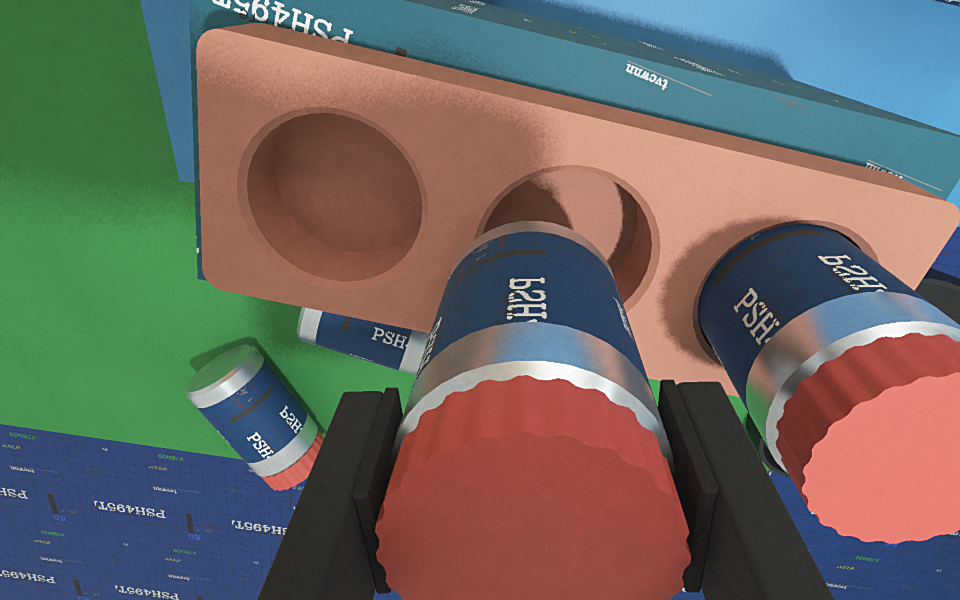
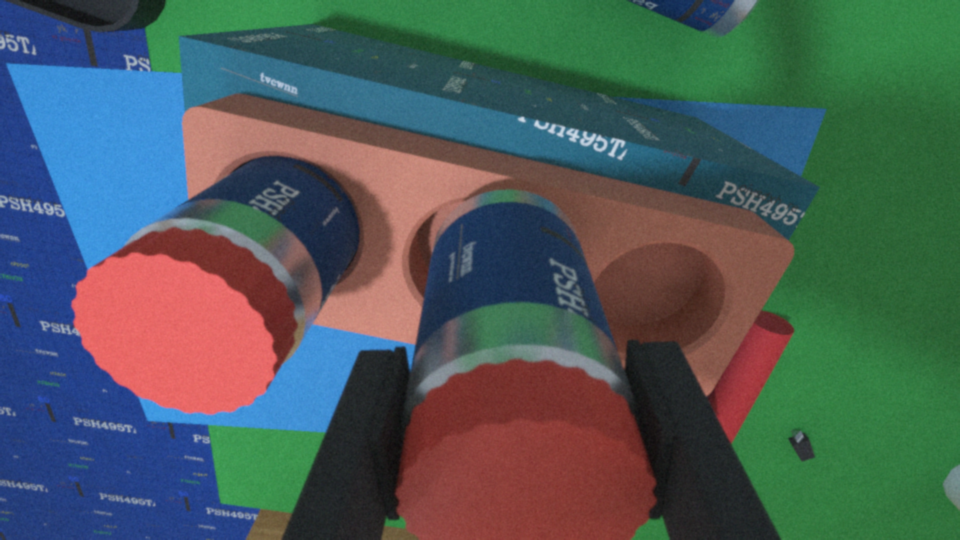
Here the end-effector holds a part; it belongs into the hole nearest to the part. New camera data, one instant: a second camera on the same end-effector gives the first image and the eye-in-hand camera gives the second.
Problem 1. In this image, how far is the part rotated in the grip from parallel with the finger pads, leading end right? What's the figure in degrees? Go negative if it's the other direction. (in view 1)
2

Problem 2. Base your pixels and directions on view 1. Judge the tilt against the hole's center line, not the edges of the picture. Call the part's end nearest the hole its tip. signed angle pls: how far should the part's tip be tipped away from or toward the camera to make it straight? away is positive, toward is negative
-4°

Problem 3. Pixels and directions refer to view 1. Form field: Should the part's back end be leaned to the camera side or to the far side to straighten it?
The back end should be leaned 4° to the far side.

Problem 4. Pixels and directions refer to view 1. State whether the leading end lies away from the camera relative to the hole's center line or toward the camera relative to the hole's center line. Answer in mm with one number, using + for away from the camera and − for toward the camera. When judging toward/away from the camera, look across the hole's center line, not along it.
7.2

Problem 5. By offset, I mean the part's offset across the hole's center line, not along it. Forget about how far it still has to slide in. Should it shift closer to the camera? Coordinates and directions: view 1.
Yes

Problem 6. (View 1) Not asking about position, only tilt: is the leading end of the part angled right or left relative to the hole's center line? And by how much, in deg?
right, 1 degree
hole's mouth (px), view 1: x=565, y=256
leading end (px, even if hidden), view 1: x=530, y=299
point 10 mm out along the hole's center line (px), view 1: x=569, y=273
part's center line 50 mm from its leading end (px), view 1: x=530, y=419
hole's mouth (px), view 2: x=476, y=268
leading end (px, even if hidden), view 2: x=505, y=254
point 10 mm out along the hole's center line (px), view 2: x=475, y=283
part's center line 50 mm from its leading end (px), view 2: x=514, y=374
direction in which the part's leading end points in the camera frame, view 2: [0.01, -0.53, 0.85]
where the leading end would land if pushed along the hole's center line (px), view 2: x=505, y=243
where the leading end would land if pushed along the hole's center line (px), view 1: x=529, y=286

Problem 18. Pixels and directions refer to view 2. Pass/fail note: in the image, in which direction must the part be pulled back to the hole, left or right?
Left

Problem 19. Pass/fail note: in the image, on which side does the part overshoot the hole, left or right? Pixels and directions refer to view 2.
Right
